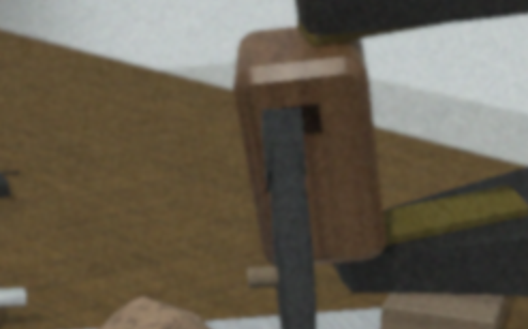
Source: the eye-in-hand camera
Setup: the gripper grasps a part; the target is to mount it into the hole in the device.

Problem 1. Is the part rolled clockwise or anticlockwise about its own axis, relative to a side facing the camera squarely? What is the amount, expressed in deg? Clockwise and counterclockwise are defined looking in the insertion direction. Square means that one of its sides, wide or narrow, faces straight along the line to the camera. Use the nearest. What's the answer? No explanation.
Clockwise, 4°

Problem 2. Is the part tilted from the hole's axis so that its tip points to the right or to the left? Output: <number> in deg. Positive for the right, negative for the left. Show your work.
Tip at (281, 119)
20 mm back along its center line: (294, 276)
If it were straight, that would be at (280, 194)
The difference has a component of 13.2 px to the right
At about 9.74 px/mm, that's 13.2 / 9.74 = 1.4 mm
Its rear end leans asin(1.4 / 20) = 4° that way, so its tip points to the left
=> -4

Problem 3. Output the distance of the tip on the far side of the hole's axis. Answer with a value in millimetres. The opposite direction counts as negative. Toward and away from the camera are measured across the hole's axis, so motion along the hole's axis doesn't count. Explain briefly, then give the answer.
Tip at (281, 119), hole at (303, 123)
Gap along the axis ≈ 9.9 mm
Pushed straight in, it lands at (281, 89)
Its miss has a component of 33.4 px nearer to the camera
Scale that way ≈ 8.01 px/mm
Offset = 33.4 / 8.01 = 4.2 mm
=> -4.2

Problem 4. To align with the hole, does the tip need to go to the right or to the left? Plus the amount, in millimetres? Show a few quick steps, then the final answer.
Tip at (281, 119), hole at (303, 123)
Gap along the axis ≈ 9.9 mm
Pushed straight in, it lands at (281, 89)
Its miss has a component of 21.4 px to the left
Scale that way ≈ 8.22 px/mm
Offset = 21.4 / 8.22 = 2.6 mm
=> Right, 2.6 mm

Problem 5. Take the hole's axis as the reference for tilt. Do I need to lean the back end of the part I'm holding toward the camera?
Yes.

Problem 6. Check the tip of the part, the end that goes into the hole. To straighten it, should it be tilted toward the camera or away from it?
Away from it

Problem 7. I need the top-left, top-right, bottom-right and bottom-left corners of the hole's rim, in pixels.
(281, 107), (318, 103), (323, 138), (287, 142)
